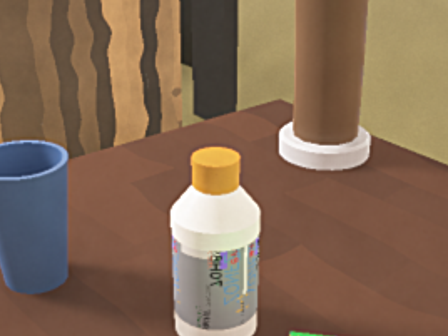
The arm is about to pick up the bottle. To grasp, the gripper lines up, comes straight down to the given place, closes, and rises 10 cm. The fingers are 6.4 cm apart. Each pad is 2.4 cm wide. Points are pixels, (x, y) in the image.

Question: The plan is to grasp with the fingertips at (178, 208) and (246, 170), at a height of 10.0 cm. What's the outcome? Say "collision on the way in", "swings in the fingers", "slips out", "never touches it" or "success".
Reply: success
